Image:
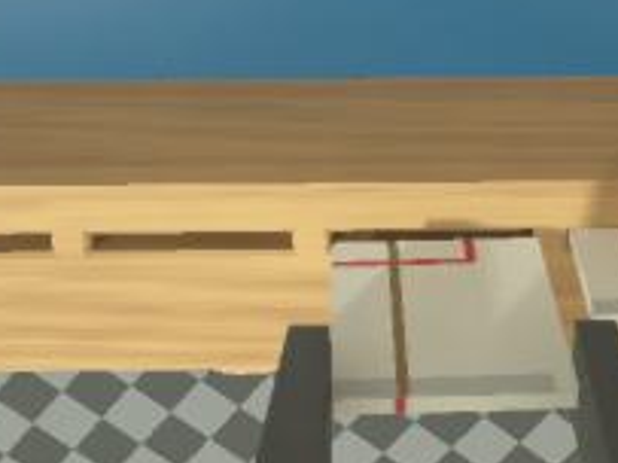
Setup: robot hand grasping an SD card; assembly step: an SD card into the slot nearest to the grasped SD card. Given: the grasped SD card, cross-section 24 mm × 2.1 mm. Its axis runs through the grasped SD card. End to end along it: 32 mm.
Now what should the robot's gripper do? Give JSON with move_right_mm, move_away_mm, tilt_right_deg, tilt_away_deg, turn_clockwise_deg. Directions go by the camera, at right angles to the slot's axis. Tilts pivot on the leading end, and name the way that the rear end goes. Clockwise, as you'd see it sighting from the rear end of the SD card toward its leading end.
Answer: {"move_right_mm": -0.4, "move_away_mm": 1.1, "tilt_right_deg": -1, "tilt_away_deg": 0, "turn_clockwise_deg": 0}
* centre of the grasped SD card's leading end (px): [435, 247]
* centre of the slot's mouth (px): [431, 241]
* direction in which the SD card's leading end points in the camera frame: [-0.04, -0.38, 0.92]
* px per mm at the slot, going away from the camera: 7.4
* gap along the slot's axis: 4 mm
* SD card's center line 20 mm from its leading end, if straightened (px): [443, 337]
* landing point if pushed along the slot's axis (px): [434, 232]
